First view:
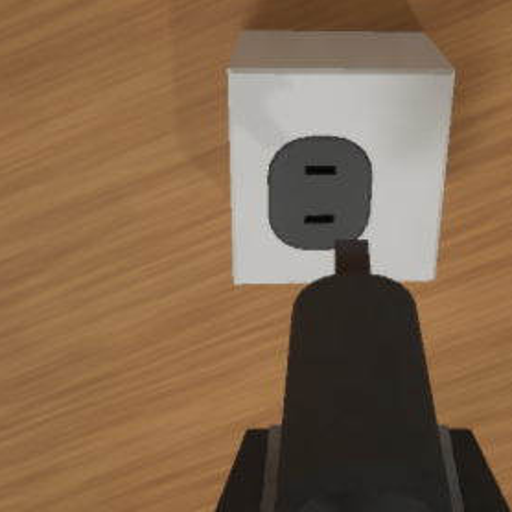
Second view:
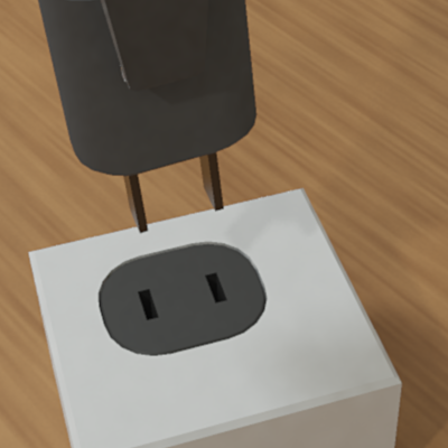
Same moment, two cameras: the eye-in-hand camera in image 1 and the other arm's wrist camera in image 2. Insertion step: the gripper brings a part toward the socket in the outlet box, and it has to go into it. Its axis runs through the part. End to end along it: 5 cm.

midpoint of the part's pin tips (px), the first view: (350, 269)
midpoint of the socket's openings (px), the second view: (182, 296)
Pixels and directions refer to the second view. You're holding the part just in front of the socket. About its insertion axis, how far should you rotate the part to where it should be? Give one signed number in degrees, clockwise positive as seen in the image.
+2°
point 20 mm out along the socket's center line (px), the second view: (175, 218)
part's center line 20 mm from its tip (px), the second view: (161, 113)
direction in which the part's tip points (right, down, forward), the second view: [0.09, 0.78, 0.62]
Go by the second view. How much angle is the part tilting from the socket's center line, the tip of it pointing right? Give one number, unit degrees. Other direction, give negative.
3
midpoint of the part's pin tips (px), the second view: (176, 210)
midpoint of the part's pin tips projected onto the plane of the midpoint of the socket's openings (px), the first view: (340, 197)
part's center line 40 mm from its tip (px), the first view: (359, 478)
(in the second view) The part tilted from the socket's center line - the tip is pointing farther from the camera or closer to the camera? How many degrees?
closer, 3°
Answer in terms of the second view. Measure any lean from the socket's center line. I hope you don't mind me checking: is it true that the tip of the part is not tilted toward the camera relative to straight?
No
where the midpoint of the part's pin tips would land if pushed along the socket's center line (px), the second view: (185, 315)
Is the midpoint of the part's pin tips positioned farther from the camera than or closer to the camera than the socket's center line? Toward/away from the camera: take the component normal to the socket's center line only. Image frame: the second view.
closer
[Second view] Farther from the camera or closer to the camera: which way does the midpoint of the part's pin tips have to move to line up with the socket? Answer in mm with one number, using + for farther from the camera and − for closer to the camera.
4.7
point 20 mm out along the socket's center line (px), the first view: (324, 246)
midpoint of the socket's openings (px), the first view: (320, 195)
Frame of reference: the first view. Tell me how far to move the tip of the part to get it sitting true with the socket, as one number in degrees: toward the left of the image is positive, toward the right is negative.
4°
